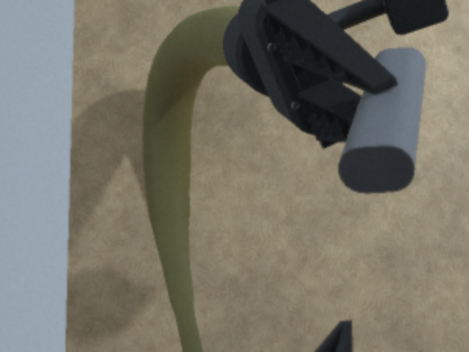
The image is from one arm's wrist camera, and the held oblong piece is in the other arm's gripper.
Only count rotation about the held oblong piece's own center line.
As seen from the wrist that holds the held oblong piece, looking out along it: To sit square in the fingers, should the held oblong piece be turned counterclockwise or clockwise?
Clockwise

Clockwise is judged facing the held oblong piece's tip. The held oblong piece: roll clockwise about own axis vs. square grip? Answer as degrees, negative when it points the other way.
12

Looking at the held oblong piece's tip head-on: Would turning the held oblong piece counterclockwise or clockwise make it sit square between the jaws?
Counterclockwise

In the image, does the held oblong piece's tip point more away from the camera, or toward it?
Toward
